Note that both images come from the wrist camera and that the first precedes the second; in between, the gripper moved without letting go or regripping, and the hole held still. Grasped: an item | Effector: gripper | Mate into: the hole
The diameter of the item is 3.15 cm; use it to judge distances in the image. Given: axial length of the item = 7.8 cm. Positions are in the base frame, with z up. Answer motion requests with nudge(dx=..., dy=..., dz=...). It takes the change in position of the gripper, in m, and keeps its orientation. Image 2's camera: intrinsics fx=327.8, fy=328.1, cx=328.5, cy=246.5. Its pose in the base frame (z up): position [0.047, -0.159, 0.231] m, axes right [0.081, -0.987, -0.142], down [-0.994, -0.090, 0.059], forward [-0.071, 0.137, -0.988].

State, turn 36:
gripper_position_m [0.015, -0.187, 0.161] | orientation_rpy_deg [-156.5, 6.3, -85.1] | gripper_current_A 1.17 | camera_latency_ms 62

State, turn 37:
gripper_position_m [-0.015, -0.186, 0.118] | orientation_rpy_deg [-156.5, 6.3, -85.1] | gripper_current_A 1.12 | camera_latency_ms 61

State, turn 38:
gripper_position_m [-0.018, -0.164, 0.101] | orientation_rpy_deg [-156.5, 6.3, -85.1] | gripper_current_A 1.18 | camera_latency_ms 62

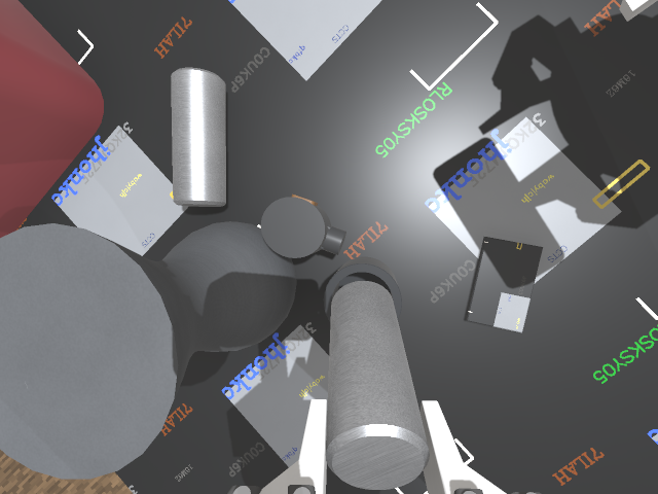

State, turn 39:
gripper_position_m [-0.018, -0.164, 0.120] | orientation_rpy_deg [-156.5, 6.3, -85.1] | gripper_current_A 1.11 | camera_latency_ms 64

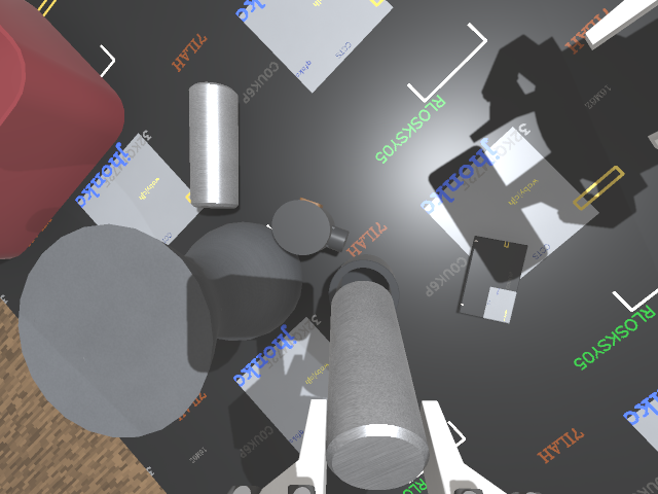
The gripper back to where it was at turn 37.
nudge(dx=0.003, dy=-0.022, dz=-0.002)
